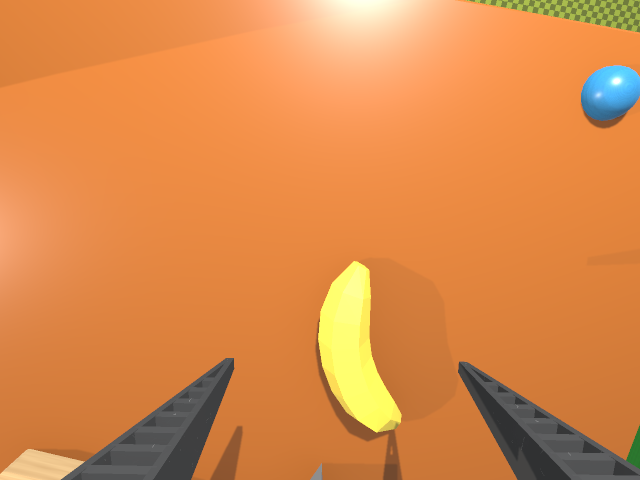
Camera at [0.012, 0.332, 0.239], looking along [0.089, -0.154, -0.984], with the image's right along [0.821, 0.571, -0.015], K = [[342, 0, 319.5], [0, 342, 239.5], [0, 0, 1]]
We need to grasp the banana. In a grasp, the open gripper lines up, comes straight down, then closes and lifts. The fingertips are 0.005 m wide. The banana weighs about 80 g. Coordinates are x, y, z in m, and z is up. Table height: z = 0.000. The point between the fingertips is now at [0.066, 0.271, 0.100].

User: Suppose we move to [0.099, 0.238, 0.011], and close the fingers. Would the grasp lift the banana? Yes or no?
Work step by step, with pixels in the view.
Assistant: Open fingertips: [280, 356] and [417, 358]
Their height above the table: 0.011 m
Way in: clear.
The fingers overlap it by 0.020 m from their tips.
Width at the pads: 0.037 m
Once gripped, the pads press on it about 15° from head-on.
Weight: about 80 g
Center of mass: [354, 358], 0.005 m horizontally from the middle of where it's gripped
The pads can hold that.
Answer: Yes

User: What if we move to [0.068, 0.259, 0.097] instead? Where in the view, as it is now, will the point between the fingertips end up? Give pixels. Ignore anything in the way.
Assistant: [332, 382]

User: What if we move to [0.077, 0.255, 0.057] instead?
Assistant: [340, 355]

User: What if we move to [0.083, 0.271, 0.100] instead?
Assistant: [376, 385]

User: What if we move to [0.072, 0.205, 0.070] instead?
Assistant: [283, 430]
